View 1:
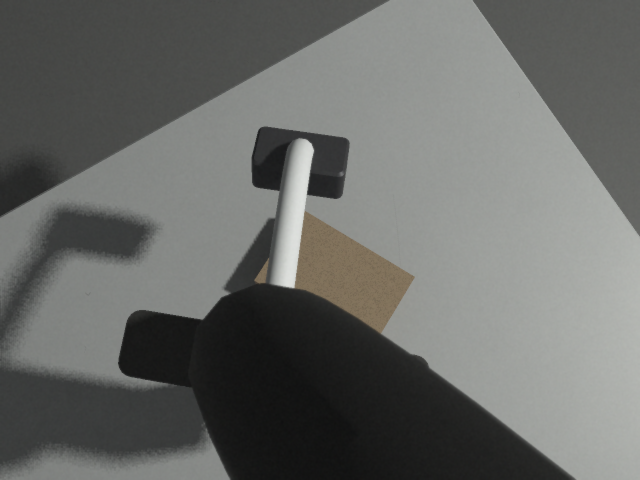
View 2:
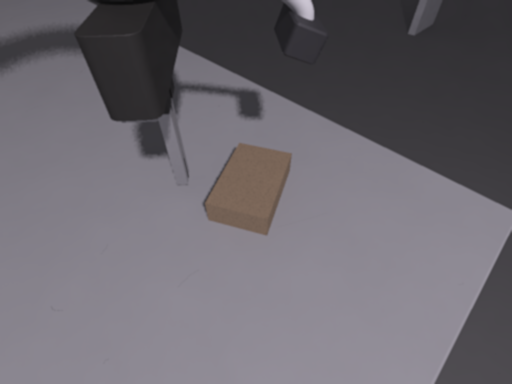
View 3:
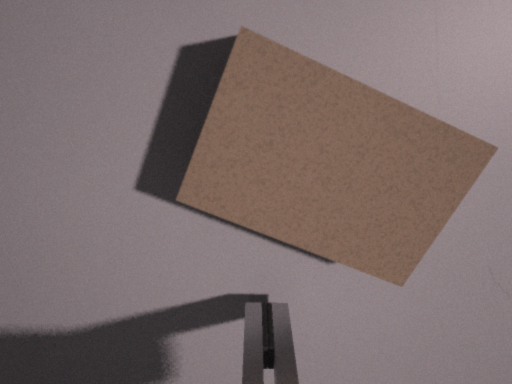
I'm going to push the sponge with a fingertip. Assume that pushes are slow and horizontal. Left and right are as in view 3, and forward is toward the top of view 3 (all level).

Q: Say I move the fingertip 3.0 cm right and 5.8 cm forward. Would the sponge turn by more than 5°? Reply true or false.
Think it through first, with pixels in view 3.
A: The push goes from [266, 311] to [342, 196].
In view 3, it goes mostly up.
The center of mass is at [325, 164].
The push's line passes right of the center of mass.
Pushing up, right of the center of mass, turns it counterclockwise.
Answer: true

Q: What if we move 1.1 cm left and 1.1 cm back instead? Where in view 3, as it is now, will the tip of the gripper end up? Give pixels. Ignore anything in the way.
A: [242, 330]
